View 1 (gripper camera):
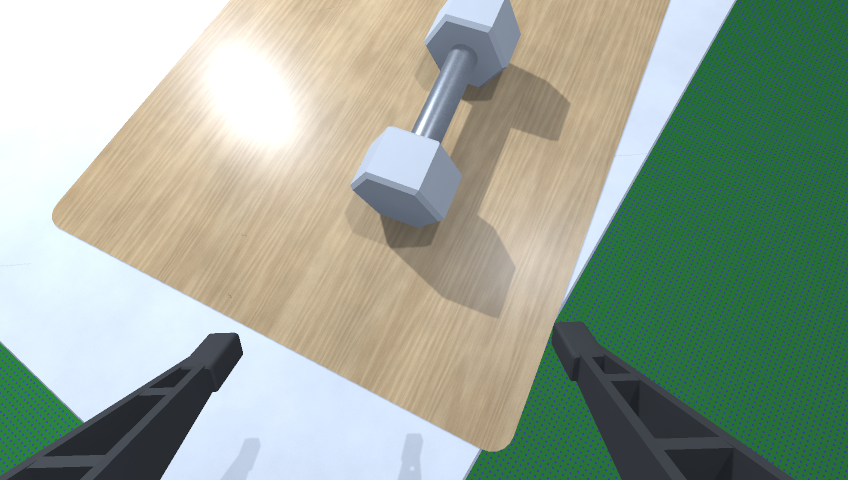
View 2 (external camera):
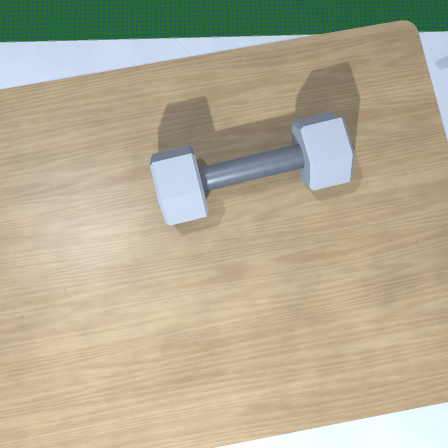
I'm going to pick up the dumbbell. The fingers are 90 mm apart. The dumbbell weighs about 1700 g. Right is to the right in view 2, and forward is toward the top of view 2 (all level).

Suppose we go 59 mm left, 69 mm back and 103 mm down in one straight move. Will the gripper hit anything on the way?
No.
